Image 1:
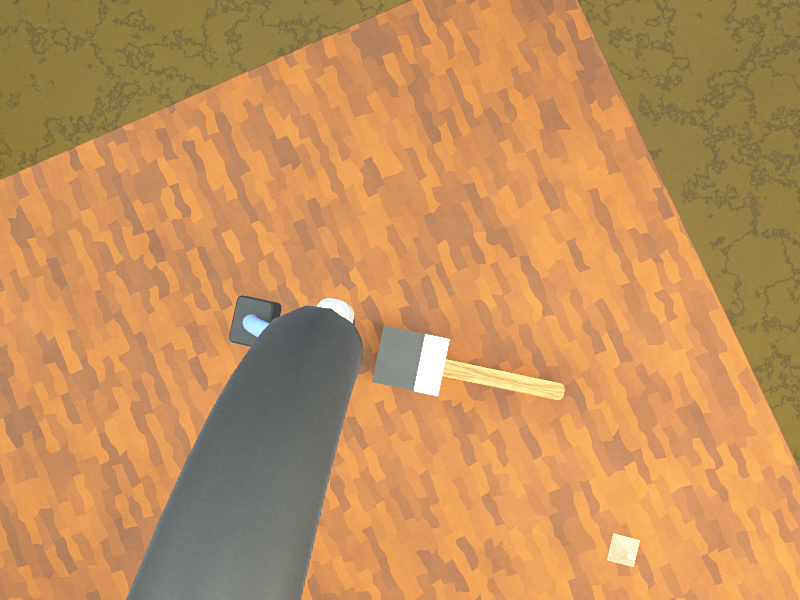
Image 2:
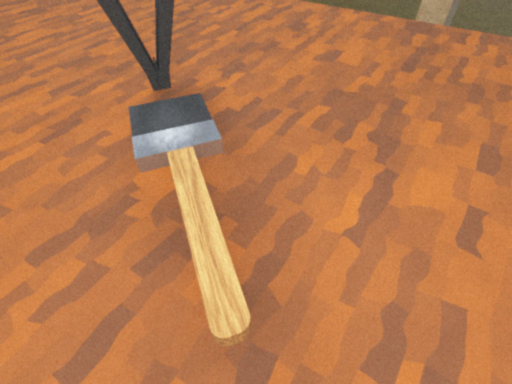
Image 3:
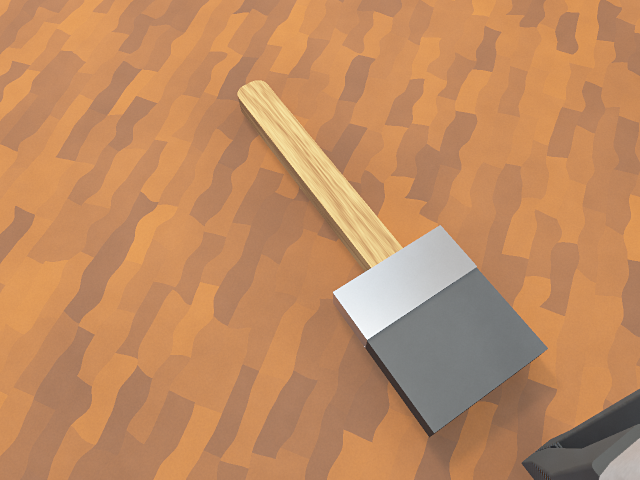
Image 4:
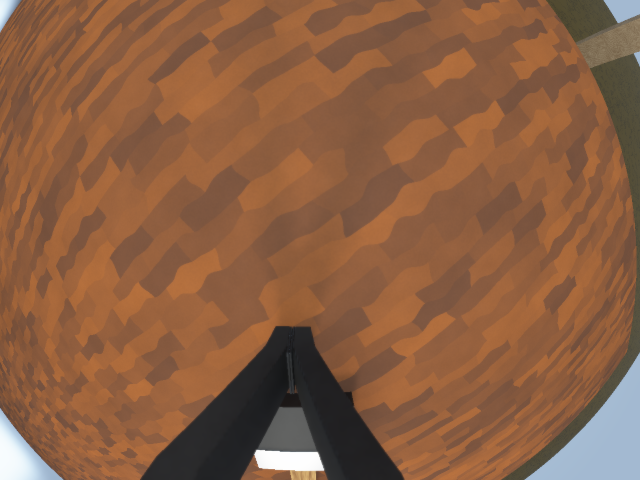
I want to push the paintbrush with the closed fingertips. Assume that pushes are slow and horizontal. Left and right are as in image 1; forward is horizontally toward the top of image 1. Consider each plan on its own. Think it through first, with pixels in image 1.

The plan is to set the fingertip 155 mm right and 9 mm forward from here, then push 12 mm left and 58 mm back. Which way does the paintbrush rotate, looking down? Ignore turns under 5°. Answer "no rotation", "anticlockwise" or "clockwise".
Center of mass: (445, 367)
Path: (488, 337) to (477, 392)
Looking along the push, its line passes 38 mm left of the center of mass.
Pushing on the left turns it clockwise.
Answer: clockwise

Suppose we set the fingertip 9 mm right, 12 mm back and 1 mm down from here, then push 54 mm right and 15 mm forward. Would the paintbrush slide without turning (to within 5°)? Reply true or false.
Center of mass: (445, 367)
Path: (351, 357) to (402, 343)
Looking along the push, its line passes 37 mm left of the center of mass.
Pushing on the left turns it clockwise.
Answer: false

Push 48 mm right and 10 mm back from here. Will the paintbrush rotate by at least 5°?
Center of mass: (445, 367)
Path: (343, 346) to (388, 355)
The line of the push goes through the center of mass.
That leaves almost no lever to turn it.
Answer: No.

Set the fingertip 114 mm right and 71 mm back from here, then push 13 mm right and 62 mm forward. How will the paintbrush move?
Center of mass: (445, 367)
Path: (450, 413) to (462, 354)
Looking along the push, its line passes 15 mm right of the center of mass.
Pushing on the right turns it counterclockwise.
Answer: It slides, and turns counterclockwise by about 20° (seen from above).
